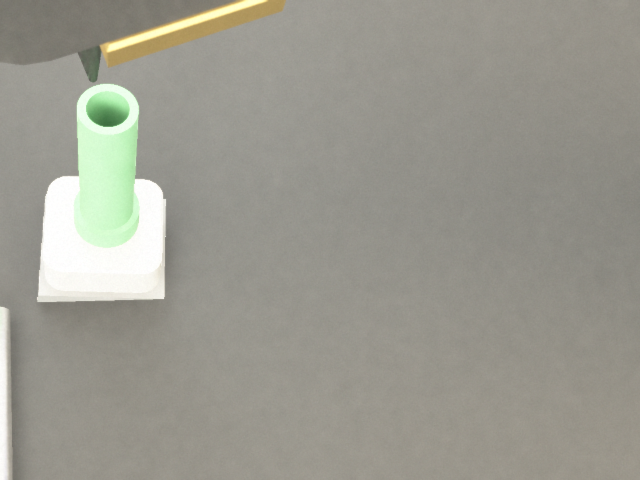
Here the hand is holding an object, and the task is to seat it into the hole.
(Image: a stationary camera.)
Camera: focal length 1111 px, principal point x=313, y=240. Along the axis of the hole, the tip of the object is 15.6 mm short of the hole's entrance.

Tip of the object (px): x=92, y=78
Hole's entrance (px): x=107, y=109
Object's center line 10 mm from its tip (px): x=91, y=64
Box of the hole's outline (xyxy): [85, 91, 129, 127]
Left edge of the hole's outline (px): x=85, y=108
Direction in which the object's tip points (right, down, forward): [-0.15, 0.19, 0.97]
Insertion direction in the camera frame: [-0.17, 0.46, 0.87]
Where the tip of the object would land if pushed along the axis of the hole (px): x=93, y=112
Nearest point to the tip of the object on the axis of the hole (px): x=108, y=74
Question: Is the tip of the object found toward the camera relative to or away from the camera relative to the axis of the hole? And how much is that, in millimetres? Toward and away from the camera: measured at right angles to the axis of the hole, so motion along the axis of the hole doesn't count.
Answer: Toward, 1.2 mm
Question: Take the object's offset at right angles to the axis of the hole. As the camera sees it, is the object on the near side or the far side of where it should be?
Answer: the near side
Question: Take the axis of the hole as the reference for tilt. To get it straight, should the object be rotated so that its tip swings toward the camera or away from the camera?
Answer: Toward the camera
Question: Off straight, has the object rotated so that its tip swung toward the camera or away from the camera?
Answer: Away from the camera
